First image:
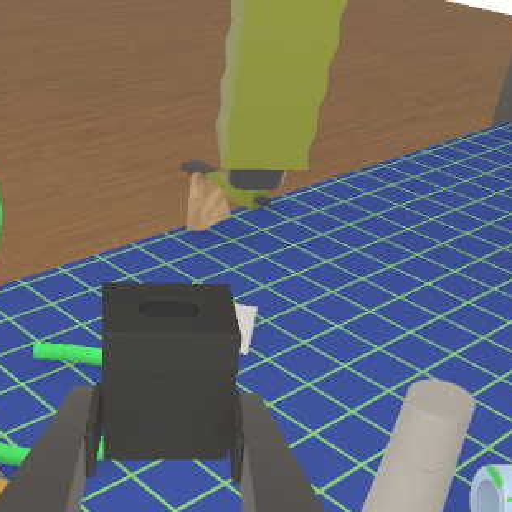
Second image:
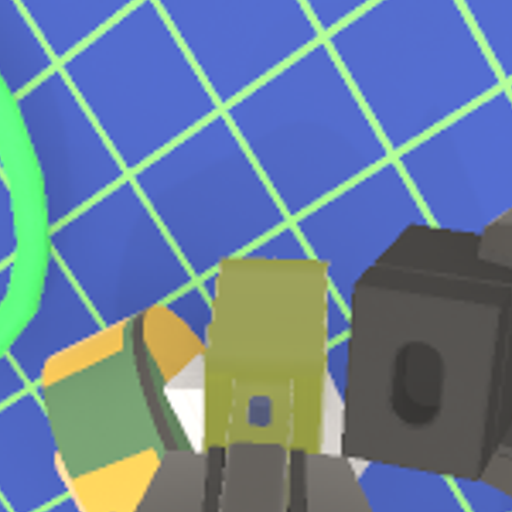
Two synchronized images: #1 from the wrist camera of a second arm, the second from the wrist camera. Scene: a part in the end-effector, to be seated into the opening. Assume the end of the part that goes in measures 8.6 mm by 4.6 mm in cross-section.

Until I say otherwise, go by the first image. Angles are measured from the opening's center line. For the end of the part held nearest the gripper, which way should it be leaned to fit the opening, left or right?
left

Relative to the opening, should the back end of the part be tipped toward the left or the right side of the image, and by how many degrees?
Toward the left side, 2 degrees

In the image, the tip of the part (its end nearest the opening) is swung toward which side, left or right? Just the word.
left

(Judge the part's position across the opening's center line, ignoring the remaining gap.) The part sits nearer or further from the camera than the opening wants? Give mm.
Further, 13 mm.

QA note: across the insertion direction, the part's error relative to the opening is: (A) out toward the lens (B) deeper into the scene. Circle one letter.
B

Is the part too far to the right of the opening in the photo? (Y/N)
Y

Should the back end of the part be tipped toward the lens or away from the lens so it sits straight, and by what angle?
Away from the lens, 18°
